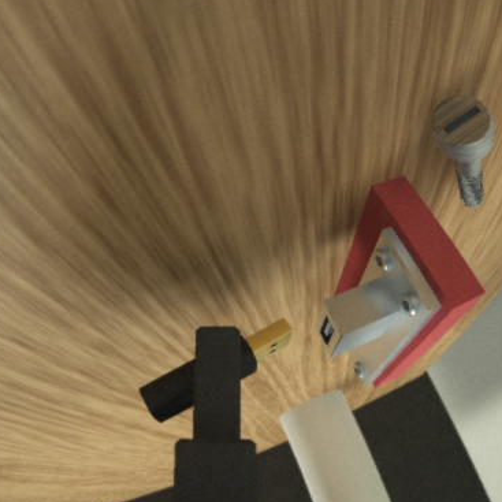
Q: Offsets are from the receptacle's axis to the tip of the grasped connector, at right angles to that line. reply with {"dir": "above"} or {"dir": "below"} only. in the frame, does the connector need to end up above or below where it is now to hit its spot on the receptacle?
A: {"dir": "below"}

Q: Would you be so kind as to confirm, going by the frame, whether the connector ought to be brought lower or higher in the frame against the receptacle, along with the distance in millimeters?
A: Lower, 4.1 mm

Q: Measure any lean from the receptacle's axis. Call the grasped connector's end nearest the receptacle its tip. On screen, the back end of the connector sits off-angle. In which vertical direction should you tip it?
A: Up
